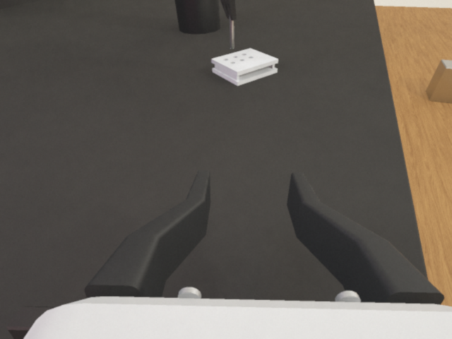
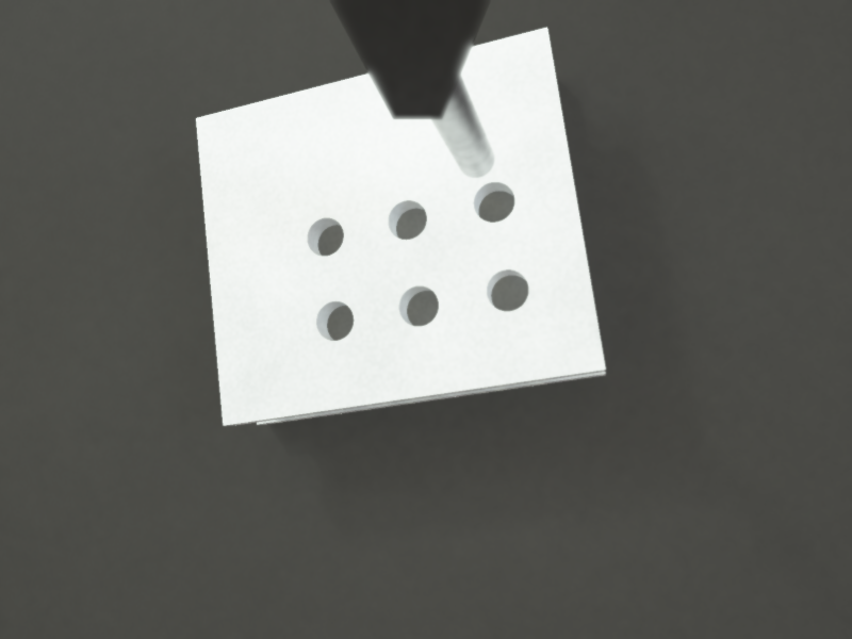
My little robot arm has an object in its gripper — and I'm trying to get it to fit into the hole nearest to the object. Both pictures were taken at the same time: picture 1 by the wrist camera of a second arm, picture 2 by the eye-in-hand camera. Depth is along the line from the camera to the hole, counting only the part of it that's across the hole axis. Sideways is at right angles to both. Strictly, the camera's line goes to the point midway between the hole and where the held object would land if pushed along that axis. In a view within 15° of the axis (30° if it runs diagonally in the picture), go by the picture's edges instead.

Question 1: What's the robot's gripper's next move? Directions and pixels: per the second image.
It's lined up and straight, so guide it straight in.

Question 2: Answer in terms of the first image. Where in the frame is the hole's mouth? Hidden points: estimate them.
[232, 62]

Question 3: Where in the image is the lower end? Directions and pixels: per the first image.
[232, 48]

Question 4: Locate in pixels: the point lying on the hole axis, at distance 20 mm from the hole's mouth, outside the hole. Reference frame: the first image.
[232, 44]

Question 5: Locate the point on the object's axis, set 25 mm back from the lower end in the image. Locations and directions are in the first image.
[231, 23]

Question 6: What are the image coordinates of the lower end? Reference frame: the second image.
[476, 160]

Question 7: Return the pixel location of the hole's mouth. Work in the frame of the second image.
[494, 202]

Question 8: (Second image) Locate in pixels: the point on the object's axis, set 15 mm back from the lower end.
[453, 113]

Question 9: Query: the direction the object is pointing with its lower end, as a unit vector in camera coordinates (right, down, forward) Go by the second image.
[0.24, 0.11, 0.96]

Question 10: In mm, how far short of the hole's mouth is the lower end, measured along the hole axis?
16.6 mm

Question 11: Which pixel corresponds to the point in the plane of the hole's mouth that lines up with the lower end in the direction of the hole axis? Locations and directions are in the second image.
[495, 197]

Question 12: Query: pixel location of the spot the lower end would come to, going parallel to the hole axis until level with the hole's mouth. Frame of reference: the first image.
[232, 63]

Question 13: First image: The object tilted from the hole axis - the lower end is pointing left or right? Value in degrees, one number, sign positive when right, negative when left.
0
